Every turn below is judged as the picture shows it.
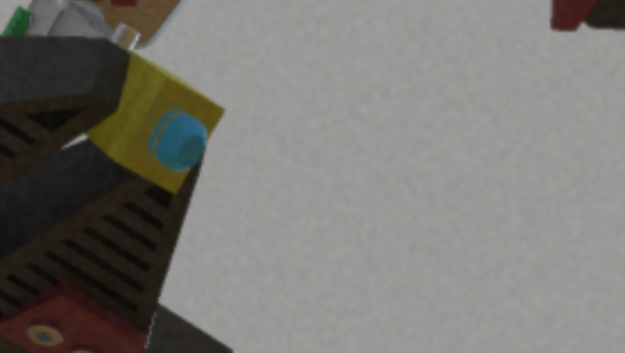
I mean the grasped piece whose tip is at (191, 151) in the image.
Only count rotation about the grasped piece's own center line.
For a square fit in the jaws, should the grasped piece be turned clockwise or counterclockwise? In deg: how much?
Clockwise, 4°

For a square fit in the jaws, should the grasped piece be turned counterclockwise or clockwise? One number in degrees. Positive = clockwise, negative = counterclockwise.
4
